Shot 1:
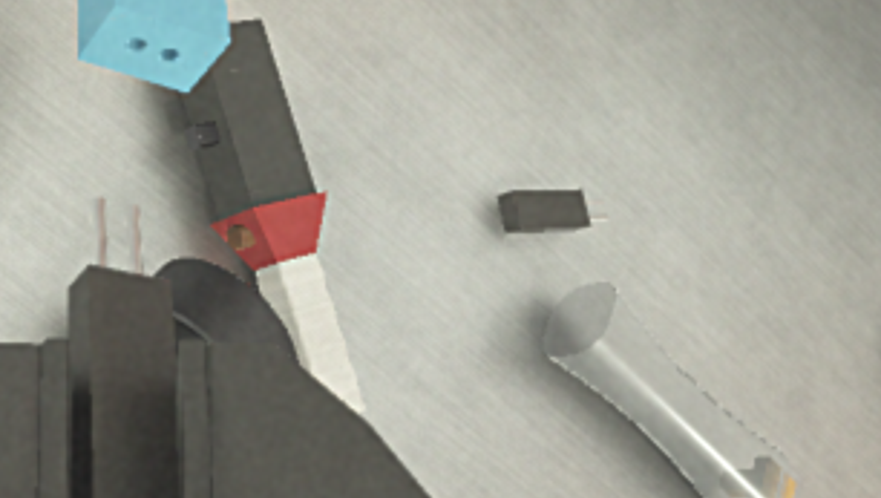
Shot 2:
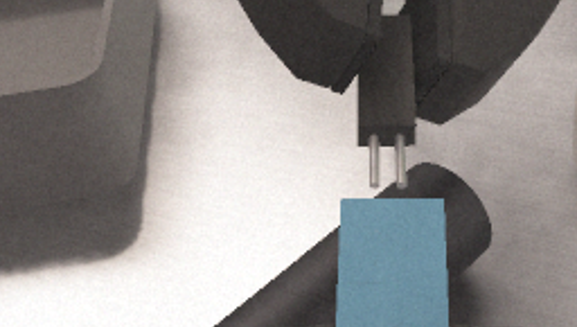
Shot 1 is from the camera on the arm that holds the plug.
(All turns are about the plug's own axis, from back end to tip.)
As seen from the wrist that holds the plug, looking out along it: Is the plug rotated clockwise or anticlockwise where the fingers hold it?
Clockwise
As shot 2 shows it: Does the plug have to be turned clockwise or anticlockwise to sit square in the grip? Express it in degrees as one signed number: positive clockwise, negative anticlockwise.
25
